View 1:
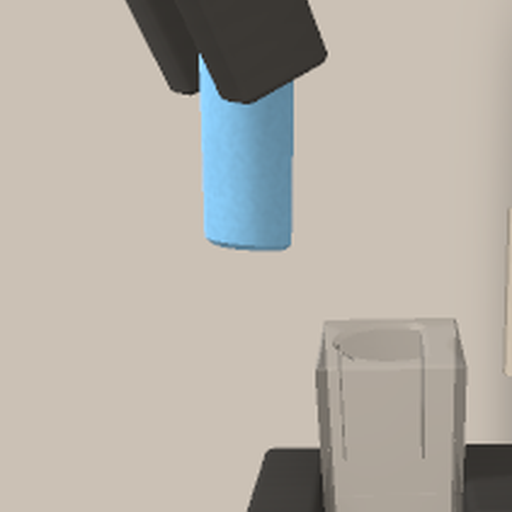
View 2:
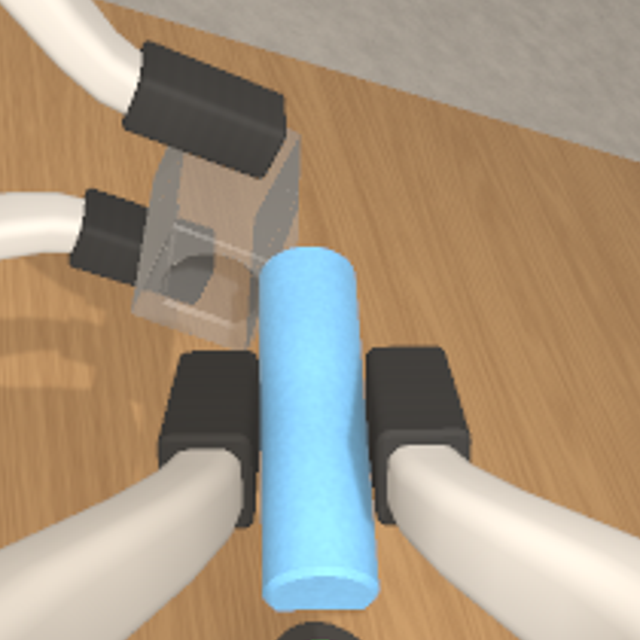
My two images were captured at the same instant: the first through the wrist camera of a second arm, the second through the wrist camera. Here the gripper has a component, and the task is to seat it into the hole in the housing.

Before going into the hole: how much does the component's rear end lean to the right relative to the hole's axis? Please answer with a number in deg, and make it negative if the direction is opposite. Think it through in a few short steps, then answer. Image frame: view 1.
Leading end at (253, 244)
10 mm back along its center line: (252, 151)
If it were straight, that would be at (243, 152)
The difference has a component of 8.6 px to the right
At about 8.92 px/mm, that's 8.6 / 8.92 = 1.0 mm
Its rear end leans asin(1.0 / 10) = 6° that way, so its leading end points to the left
Final answer: 6

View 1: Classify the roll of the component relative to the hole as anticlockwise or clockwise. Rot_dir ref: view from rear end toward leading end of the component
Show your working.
Across its leading end, its midline runs from (222, 243) to (283, 244)
Matched to the hole, that would run from (221, 241) to (285, 246)
So it's rolled about 24° anticlockwise
Final answer: anticlockwise

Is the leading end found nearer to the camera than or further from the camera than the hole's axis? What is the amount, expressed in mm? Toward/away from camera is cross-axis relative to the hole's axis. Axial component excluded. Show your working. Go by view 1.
View 1: leading end at (253, 244), hole at (390, 340)
View 2: leading end at (307, 276), hole at (211, 294)
Let g be the gap along the axis, d the offset away from view 1's camera, and s the offset to the right in view 1
s ≈ -15.5 mm
In view 1 it looks 11.4 mm out along the axis: 0.94 g + 0.33 d + 0.03 s = 11.4
In view 2 it looks 10.8 mm across the axis (right is positive): 0.97 d - 0.23 s = 10.8
Solving: g = 10.0 mm, d = 7.5 mm
Final answer: further, 7.5 mm

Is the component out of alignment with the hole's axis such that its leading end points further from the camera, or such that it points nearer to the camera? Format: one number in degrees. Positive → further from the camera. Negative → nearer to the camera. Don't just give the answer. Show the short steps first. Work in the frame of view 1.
If it were straight, the component would be seen about 77° from end-on
It's seen about 82° from end-on
Its rear end leans 82 - 77 = 5° further from the camera, so its leading end points nearer to the camera
Final answer: -5
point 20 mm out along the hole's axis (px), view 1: (387, 157)
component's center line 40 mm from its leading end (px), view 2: (320, 586)
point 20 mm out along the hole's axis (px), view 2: (200, 407)
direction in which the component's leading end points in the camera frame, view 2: [-0.03, -0.85, 0.53]
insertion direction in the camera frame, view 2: [0.01, -0.78, 0.63]
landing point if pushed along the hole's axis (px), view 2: (307, 223)
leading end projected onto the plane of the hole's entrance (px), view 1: (261, 325)

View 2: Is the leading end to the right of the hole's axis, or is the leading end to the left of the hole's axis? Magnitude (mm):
right, 11.6 mm

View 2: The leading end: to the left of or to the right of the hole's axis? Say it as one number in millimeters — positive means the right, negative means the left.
11.6
